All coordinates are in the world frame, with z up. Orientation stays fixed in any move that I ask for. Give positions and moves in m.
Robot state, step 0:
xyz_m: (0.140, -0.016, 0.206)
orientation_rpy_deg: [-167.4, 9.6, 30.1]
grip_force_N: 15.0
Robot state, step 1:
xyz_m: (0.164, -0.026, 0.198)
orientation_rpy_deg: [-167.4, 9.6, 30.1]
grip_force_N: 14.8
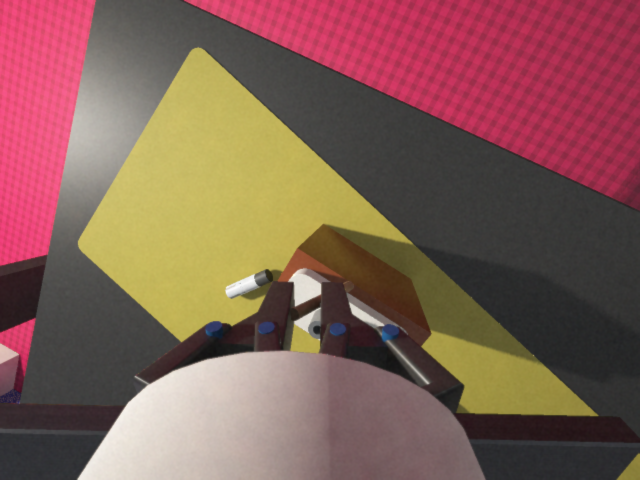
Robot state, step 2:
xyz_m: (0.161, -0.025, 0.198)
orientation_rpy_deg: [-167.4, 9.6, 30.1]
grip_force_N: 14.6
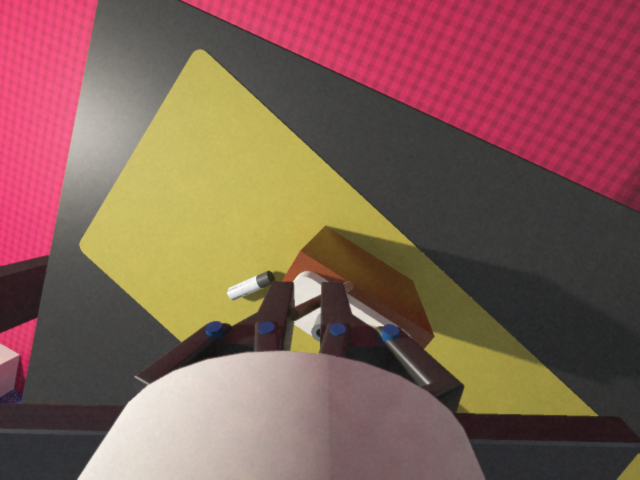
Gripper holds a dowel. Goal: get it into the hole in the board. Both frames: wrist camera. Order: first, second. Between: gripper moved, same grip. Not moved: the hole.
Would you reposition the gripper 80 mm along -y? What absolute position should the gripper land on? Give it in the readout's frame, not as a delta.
(0.161, -0.105, 0.198)
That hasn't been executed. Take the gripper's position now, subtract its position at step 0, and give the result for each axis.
(0.021, -0.009, -0.008)
